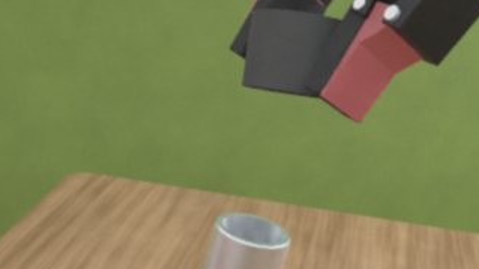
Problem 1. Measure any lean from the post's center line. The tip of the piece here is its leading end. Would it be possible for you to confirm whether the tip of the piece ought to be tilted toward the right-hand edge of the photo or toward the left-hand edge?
It ought to be tilted toward the left-hand edge.
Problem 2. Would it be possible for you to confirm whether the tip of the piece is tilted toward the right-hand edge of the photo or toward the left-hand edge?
It is tilted toward the right-hand edge.
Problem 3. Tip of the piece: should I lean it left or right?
Left.
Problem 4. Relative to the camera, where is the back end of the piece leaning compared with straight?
Away from the camera
